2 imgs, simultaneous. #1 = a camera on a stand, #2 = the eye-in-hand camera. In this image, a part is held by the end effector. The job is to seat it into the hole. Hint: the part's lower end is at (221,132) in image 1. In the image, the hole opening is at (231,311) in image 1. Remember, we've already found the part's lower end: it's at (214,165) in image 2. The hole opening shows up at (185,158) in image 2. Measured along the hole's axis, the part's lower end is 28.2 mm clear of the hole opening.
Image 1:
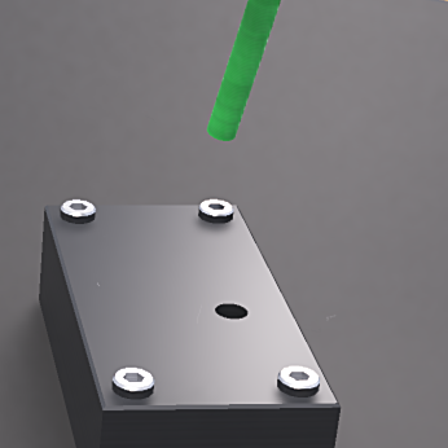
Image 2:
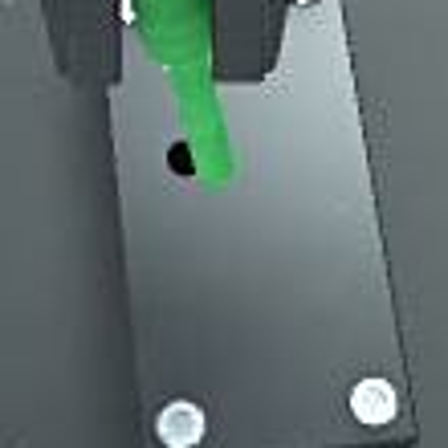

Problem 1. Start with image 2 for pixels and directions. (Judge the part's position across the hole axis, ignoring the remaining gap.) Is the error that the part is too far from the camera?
No
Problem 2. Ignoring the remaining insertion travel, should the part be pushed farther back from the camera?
Yes.
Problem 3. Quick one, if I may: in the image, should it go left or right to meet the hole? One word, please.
left
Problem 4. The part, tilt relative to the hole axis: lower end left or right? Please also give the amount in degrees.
right, 9°
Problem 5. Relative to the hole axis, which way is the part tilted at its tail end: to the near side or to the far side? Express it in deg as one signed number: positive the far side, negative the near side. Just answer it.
+12
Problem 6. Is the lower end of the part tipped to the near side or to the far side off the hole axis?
near side
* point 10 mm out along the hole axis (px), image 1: (237,258)
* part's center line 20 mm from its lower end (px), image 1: (254,31)
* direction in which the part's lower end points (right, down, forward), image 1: [-0.18, 0.76, 0.63]
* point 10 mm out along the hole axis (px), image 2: (185,135)
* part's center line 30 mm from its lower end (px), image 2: (178,29)
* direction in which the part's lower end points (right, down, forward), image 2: [0.16, 0.58, 0.80]
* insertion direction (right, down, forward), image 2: [0.01, 0.40, 0.91]
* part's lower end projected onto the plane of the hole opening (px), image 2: (211,227)
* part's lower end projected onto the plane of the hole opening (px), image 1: (204,282)
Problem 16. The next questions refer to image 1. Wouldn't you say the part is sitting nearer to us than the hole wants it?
No
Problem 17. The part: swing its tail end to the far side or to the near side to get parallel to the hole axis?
far side
